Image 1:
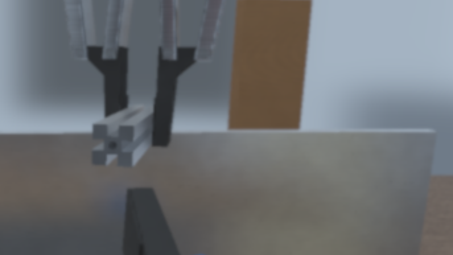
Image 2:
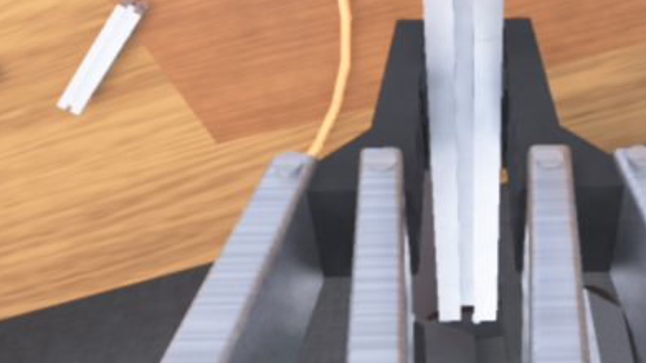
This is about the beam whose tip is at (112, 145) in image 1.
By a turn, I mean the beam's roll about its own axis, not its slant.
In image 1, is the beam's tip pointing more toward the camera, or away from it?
toward

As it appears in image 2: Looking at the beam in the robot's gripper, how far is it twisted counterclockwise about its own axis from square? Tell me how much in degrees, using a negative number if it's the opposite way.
0
